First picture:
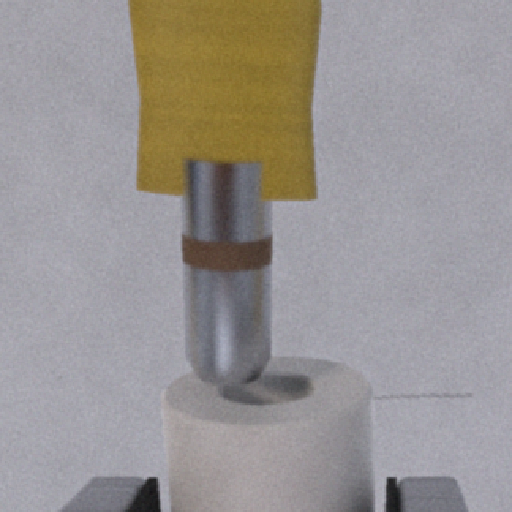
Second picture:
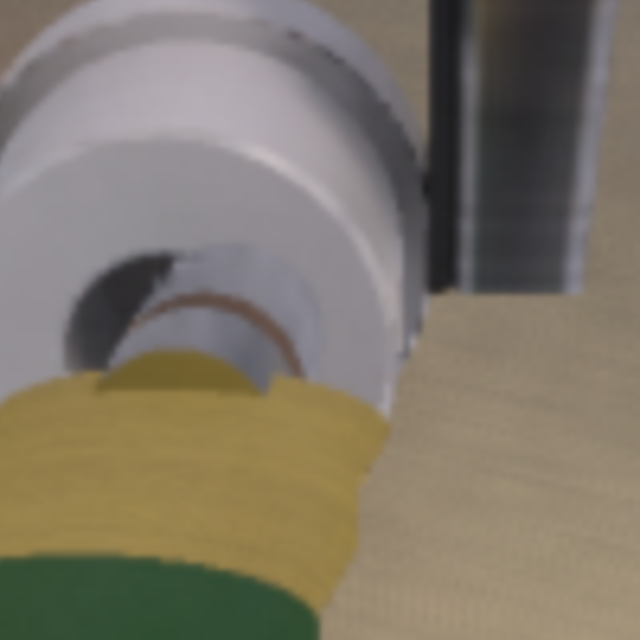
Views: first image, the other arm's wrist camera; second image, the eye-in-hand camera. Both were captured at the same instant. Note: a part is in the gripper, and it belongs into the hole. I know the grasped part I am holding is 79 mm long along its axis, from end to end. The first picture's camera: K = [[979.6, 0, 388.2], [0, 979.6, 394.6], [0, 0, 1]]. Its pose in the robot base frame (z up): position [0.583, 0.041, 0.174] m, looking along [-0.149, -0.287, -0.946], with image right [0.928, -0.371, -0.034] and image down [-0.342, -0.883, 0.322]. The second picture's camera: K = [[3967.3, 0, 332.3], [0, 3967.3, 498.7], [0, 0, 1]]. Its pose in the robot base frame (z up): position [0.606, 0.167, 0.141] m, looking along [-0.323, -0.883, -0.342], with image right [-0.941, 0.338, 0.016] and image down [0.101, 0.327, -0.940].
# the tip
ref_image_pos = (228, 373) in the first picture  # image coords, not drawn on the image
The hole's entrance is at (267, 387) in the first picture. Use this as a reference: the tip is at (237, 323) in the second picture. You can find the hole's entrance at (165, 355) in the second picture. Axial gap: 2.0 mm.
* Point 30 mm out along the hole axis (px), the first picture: (248, 28)
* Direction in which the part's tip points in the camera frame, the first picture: [-0.05, 0.92, 0.38]
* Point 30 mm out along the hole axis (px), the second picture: (104, 611)
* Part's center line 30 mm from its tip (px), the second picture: (135, 541)
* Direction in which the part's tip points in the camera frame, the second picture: [0.09, -0.28, 0.96]
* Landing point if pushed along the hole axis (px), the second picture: (240, 309)
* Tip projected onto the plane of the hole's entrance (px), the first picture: (230, 394)
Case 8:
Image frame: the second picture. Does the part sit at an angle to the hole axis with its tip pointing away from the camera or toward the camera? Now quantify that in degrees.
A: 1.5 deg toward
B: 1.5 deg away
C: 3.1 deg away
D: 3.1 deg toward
B
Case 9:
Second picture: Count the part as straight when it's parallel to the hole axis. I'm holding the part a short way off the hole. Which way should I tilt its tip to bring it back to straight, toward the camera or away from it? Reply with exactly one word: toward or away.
toward
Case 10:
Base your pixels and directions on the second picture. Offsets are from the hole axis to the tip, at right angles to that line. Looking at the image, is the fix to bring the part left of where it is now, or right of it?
The fix is to bring it left.
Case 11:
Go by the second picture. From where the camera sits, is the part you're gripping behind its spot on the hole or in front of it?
In front
